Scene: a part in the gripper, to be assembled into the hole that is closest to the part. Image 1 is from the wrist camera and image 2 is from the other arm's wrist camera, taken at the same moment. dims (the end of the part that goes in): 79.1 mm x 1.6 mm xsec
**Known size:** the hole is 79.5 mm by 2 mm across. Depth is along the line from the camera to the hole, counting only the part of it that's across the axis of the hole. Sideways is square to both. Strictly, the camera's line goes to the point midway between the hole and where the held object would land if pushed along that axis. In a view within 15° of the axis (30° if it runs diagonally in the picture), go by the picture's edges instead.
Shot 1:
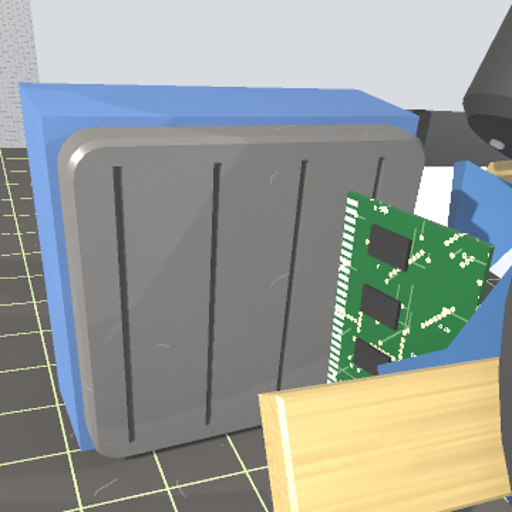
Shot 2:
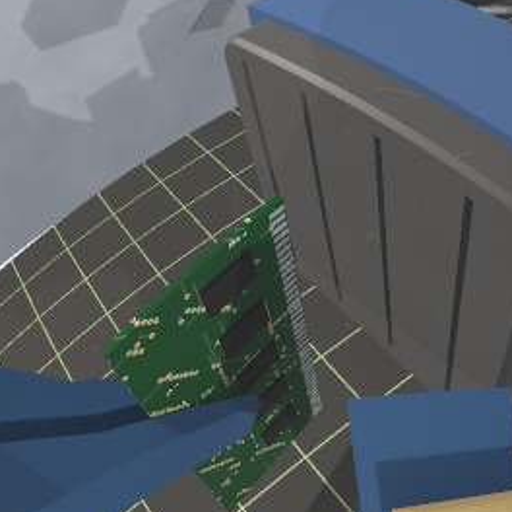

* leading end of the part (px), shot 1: (332, 344)
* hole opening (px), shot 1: (289, 300)
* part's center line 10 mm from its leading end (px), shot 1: (357, 361)
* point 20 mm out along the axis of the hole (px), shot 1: (323, 335)
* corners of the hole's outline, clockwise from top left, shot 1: (301, 165), (308, 165), (280, 406), (274, 407)
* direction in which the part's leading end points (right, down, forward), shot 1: [-0.60, -0.46, 0.65]
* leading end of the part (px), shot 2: (304, 325)
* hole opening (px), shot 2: (385, 264)
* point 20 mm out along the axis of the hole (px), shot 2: (320, 312)
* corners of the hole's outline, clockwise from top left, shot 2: (374, 140), (381, 144), (392, 347), (388, 343)
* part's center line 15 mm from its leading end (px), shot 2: (259, 370)
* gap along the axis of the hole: 25 mm
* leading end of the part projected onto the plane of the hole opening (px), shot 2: (385, 264)
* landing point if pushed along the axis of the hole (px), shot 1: (289, 300)
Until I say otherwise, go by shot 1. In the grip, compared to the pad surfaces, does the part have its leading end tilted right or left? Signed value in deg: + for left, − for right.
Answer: 14
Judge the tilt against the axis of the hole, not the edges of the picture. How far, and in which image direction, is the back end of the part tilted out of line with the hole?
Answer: 10° to the right
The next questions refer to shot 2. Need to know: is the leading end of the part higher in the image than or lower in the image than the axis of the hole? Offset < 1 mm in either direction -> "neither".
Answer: neither
